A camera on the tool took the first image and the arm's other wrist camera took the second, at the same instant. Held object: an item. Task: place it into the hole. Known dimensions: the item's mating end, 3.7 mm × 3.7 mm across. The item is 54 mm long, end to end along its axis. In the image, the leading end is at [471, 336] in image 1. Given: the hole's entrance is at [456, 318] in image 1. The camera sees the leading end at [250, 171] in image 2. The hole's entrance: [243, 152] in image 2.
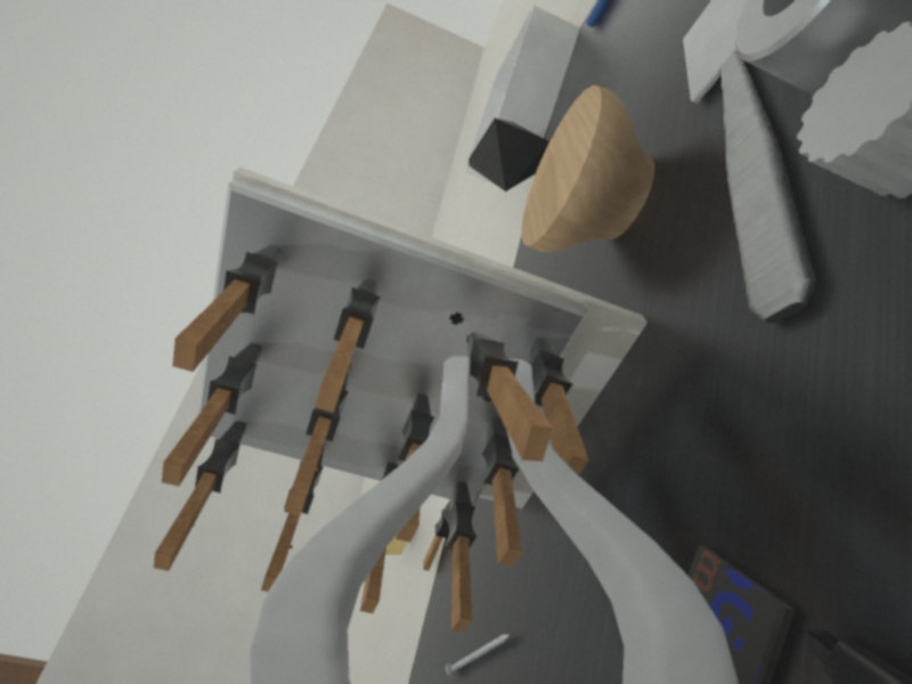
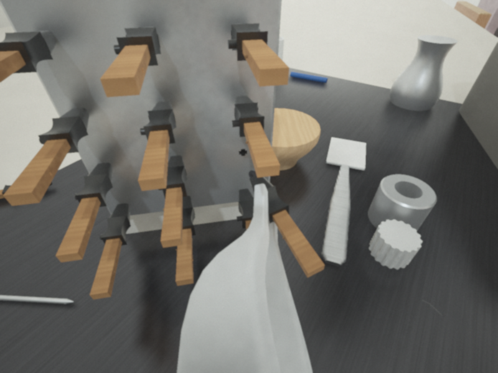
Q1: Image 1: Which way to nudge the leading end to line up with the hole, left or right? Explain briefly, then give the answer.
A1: Leading end at [471, 336], hole at [456, 318]
Gap along the axis ≈ 11.1 mm
Pushed straight in, it lands at [470, 317]
Its miss has a component of 14.2 px right
Scale that way ≈ 3.46 px/mm
Offset = 14.2 / 3.46 = 4.1 mm
Answer: Left
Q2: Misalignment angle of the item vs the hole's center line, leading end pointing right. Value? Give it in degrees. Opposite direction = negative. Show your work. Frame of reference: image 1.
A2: Leading end at [471, 336]
50 mm back along its center line: [529, 430]
If it were straight, that would be at [479, 478]
The difference has a component of 49.0 px right
At about 5.7 px/mm, that's 49.0 / 5.7 = 8.6 mm
Its tail end leans asin(8.6 / 50) = 10° that way, so its leading end points left
Answer: -10
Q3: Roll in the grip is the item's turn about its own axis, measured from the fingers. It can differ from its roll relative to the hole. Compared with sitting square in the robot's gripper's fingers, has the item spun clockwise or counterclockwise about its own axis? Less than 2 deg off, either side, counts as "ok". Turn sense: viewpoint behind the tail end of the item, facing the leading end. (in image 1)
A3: Clockwise
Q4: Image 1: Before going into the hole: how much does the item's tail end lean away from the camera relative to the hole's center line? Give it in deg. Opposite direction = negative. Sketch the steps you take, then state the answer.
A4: Leading end at [471, 336]
50 mm back along its center line: [529, 430]
If it were straight, that would be at [479, 478]
The difference has a component of 39.6 px towards the camera
At about 4.18 px/mm, that's 39.6 / 4.18 = 9.5 mm
Its tail end leans asin(9.5 / 50) = 11° that way, so its leading end points away from the camera
Answer: -11
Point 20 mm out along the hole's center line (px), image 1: [456, 356]
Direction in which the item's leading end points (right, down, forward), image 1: [-0.17, -0.33, 0.93]
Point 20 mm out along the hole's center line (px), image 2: [250, 177]
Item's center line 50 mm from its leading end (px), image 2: [309, 260]
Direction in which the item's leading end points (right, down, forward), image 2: [-0.41, -0.67, 0.63]
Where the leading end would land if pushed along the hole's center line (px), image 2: [246, 158]
